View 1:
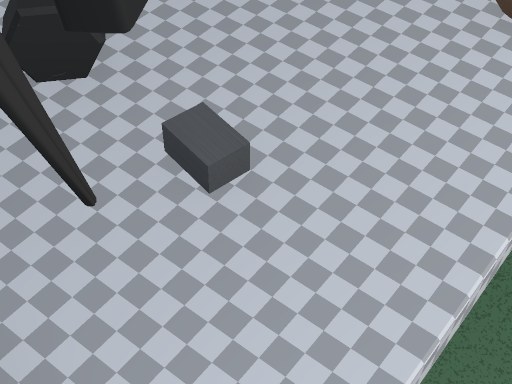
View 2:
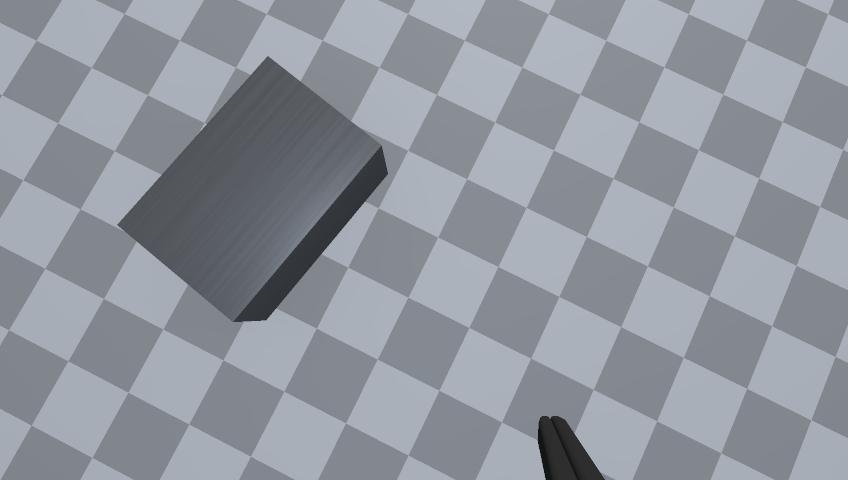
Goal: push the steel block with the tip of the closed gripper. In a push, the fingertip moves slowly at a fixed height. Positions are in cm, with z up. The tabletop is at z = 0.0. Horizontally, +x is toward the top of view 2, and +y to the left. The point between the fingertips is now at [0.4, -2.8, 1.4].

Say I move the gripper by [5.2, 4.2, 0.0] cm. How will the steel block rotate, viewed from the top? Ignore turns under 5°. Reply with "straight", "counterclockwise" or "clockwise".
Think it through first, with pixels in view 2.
The push goes from [549, 426] to [324, 150].
In view 2, it goes mostly up.
The center of mass is at [266, 196]. Projected to the push's height, it's at [261, 192].
The push's line passes right of the center of mass.
Pushing up, right of the center of mass, turns it counterclockwise.
Answer: counterclockwise

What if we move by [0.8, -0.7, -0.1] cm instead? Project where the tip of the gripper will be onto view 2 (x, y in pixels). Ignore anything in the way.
[583, 378]

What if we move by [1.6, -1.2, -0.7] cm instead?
[600, 333]
